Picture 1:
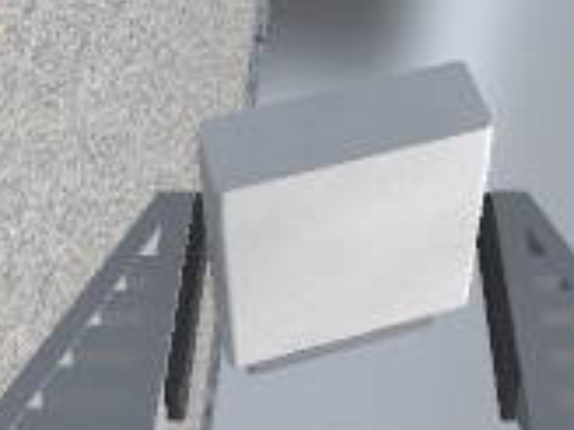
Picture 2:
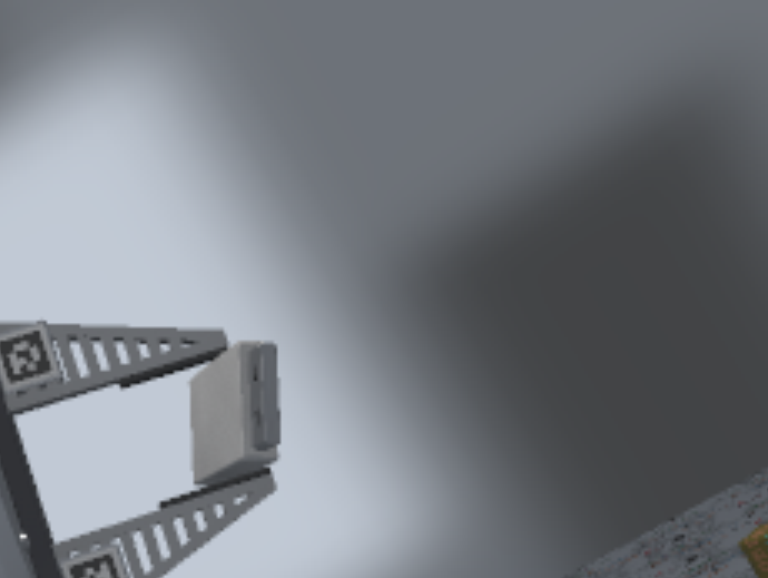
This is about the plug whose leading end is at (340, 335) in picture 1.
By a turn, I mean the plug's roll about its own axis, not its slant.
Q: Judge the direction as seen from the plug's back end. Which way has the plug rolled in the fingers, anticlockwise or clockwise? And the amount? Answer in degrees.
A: 17° anticlockwise
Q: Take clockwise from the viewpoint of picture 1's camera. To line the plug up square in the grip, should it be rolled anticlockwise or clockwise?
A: clockwise
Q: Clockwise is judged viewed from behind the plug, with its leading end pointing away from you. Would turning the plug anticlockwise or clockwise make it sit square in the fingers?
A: clockwise
